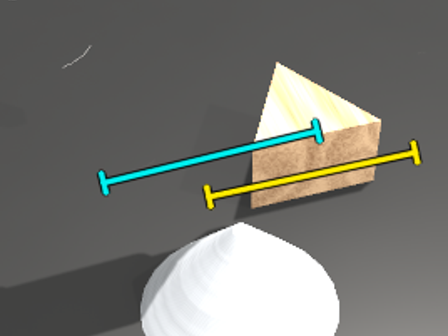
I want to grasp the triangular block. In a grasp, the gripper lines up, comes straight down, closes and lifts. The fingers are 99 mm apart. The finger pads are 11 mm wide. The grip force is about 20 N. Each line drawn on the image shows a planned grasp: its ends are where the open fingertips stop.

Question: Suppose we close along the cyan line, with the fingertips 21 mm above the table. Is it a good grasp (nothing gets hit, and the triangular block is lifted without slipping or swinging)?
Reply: No.
